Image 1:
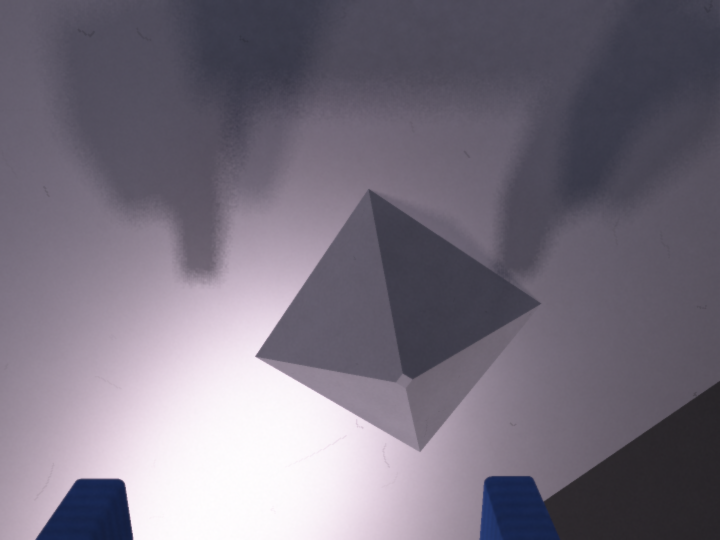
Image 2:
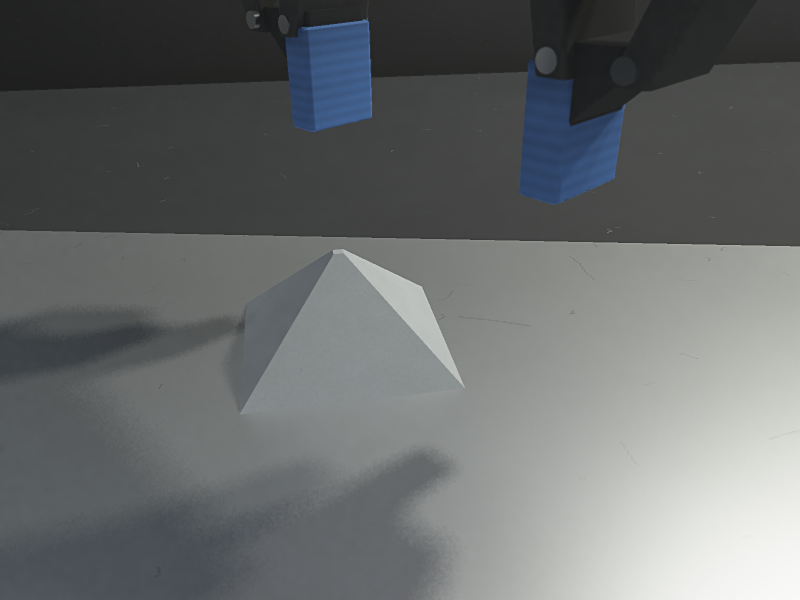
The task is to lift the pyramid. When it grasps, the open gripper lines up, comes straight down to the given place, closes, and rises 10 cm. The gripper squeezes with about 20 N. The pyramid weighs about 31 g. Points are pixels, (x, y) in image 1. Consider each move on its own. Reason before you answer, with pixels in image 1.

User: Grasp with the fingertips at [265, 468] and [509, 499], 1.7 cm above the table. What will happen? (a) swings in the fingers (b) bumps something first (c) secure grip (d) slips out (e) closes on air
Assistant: Way in: clear.
Between the pads: nothing. They close 0.9 cm short of it.
Answer: e

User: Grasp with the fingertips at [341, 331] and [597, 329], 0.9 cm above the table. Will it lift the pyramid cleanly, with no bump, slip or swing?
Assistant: Way in: a finger hits the pyramid at [338, 371].
Answer: No.
